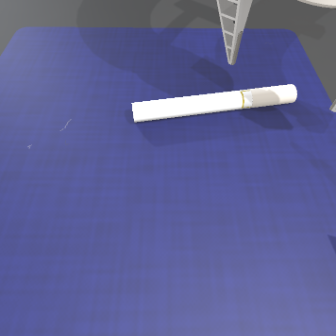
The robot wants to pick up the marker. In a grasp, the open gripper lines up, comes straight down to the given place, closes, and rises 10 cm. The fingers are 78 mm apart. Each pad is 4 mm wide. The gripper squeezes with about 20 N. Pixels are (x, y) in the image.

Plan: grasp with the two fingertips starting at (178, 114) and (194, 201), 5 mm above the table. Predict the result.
A finger hits the marker on the way in.
